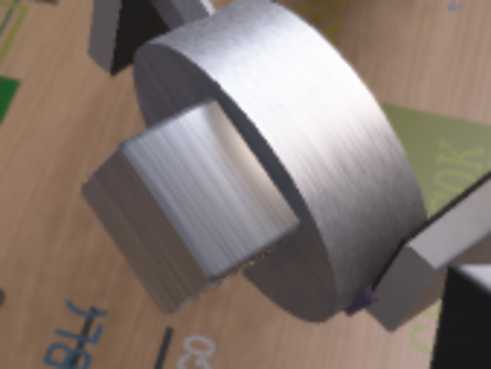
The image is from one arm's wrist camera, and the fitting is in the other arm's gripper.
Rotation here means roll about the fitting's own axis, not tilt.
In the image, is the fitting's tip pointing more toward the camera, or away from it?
toward

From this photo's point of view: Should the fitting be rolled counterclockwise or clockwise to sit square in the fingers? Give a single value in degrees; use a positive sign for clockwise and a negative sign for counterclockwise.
-17

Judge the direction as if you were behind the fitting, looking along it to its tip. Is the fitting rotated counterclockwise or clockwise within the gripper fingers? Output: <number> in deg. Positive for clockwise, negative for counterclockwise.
-17

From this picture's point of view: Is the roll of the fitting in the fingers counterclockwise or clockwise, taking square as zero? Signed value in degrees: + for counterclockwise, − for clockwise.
-17
